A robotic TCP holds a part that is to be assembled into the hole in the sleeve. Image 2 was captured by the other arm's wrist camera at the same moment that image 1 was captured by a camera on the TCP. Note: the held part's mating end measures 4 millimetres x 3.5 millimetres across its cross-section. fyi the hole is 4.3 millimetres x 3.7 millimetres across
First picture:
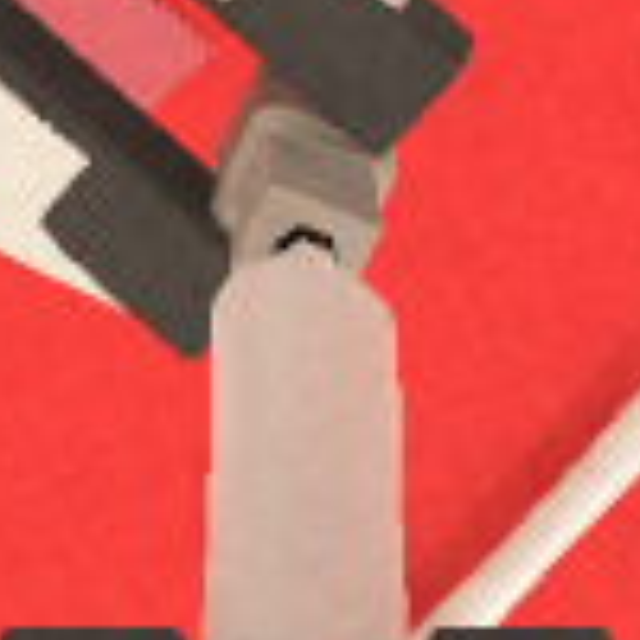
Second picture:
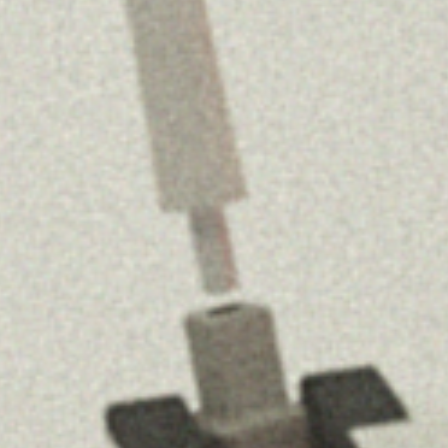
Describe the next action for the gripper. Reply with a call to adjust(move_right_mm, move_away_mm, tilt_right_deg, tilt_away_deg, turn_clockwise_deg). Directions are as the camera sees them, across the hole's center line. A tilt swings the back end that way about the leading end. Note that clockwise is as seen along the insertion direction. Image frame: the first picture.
adjust(0.0, 0.1, 0, 0, 0)
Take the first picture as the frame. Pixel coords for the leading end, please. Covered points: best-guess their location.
[304, 267]
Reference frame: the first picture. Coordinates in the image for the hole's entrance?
[304, 256]
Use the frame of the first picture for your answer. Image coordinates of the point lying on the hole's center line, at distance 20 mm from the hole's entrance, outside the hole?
[304, 400]
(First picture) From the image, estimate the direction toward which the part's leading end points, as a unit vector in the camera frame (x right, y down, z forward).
[0.00, -0.33, 0.94]
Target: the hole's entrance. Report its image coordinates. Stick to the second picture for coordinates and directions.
[225, 309]
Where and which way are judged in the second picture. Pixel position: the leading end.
[221, 291]
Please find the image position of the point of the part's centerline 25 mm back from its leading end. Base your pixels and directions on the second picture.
[175, 57]
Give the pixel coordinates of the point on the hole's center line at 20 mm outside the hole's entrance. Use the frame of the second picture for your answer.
[189, 121]
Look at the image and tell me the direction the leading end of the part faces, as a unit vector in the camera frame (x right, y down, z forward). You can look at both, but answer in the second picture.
[0.19, 0.98, 0.01]
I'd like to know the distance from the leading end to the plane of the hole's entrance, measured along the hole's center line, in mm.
2 mm
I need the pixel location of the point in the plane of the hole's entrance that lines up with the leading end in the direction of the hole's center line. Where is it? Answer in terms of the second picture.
[224, 309]
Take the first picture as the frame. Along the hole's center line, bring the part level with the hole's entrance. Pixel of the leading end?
[304, 255]
